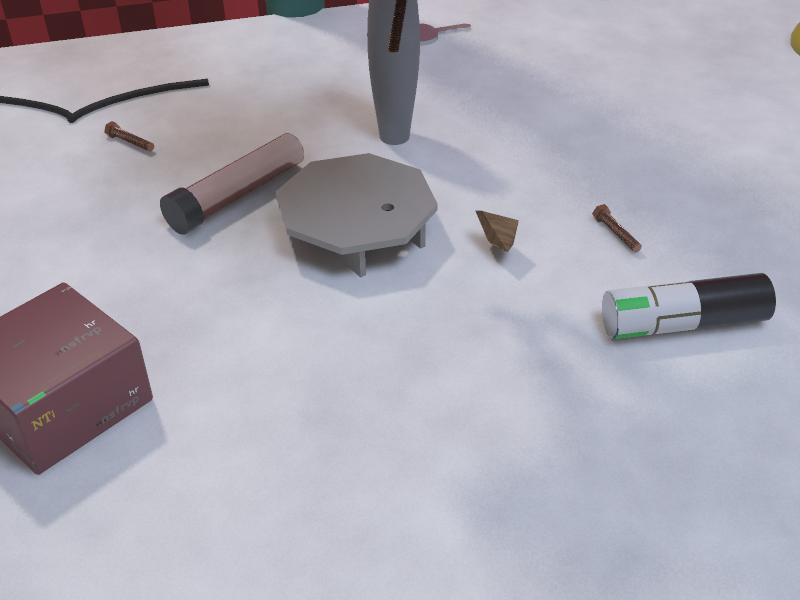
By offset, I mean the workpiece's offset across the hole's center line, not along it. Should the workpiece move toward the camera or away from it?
toward

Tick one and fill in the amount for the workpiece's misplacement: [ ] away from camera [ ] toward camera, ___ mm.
Away from camera, 3.5 mm

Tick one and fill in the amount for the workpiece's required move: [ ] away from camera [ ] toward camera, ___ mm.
Toward camera, 3.5 mm

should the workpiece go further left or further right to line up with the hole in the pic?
further left

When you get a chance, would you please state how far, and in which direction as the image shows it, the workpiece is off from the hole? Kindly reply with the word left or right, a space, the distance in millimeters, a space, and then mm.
right 3.2 mm

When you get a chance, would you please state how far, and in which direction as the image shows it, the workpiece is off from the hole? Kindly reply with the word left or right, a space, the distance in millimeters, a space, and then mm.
right 3.2 mm

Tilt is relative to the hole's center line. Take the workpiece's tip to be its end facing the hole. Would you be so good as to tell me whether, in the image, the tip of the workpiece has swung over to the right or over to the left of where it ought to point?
It has swung 10° over to the left.

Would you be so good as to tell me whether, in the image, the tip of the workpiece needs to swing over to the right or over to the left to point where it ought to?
It needs to swing 10° over to the right.

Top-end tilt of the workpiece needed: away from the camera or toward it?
The top end needs tilting 13° toward the camera.

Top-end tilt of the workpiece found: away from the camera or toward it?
The top end is tilted 13° away from the camera.

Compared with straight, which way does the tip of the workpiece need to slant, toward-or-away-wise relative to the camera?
Away from the camera
